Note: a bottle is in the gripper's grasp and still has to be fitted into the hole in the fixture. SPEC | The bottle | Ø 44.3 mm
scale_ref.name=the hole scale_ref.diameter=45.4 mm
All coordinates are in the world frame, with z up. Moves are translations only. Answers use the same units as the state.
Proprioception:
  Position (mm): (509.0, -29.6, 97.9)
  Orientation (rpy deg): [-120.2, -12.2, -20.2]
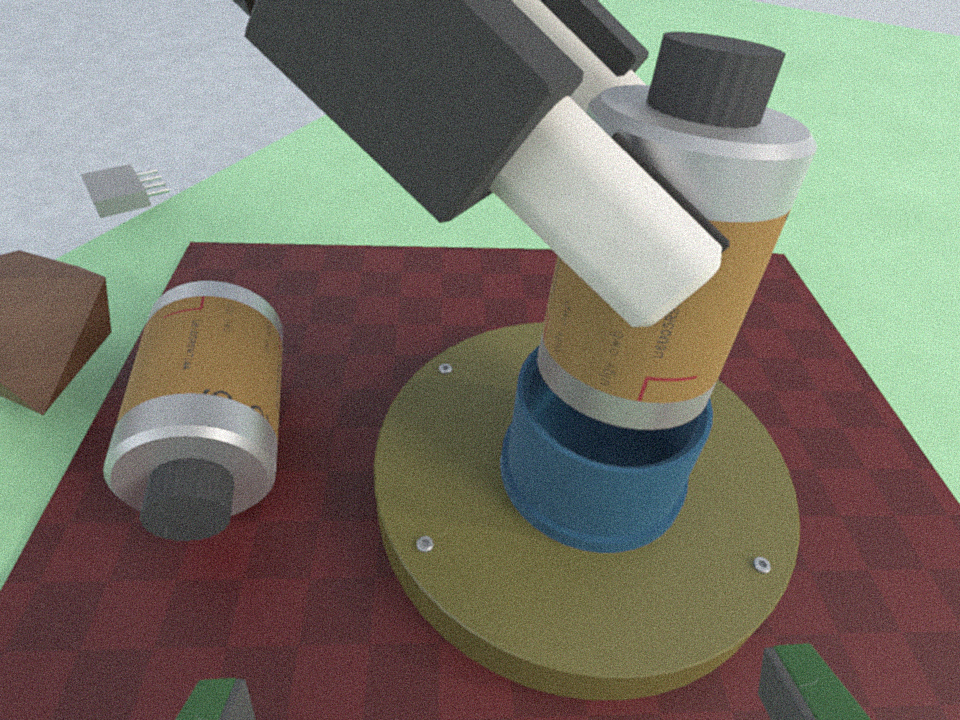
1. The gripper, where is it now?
(509.0, -29.6, 97.9)
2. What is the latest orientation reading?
[-120.2, -12.2, -20.2]
